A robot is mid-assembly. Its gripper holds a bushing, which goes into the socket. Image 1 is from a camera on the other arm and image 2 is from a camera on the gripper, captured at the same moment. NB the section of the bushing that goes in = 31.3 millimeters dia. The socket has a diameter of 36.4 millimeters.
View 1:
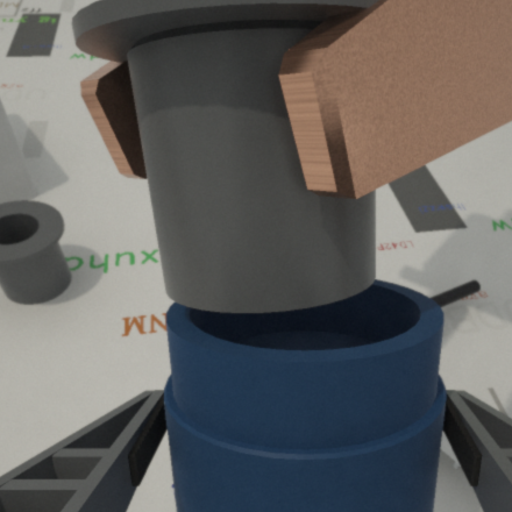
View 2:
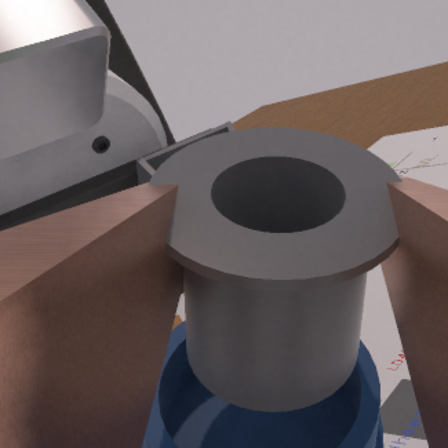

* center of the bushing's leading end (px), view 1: (271, 277)
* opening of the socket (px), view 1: (304, 306)
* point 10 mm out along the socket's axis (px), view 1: (304, 243)
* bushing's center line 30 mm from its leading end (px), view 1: (253, 53)
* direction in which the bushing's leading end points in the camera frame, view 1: [0.05, 0.93, 0.37]
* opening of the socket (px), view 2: (260, 384)
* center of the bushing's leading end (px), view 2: (272, 340)
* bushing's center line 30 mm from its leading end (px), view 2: (278, 205)
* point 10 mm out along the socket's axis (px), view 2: (260, 345)
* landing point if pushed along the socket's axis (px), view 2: (272, 360)
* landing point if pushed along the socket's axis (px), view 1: (272, 311)
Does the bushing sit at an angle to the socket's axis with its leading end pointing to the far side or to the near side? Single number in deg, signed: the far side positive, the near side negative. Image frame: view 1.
1
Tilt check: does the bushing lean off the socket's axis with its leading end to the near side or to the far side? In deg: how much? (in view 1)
far side, 1°
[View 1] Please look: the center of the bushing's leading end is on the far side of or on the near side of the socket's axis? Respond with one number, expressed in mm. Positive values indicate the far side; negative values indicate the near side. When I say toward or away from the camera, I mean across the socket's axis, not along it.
-2.5
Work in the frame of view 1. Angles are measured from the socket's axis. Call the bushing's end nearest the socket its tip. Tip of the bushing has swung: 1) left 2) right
2
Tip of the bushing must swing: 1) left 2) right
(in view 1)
1
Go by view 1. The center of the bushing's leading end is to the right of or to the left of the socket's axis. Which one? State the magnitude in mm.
left, 5.1 mm
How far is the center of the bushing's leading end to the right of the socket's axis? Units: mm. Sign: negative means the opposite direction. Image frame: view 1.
-5.1
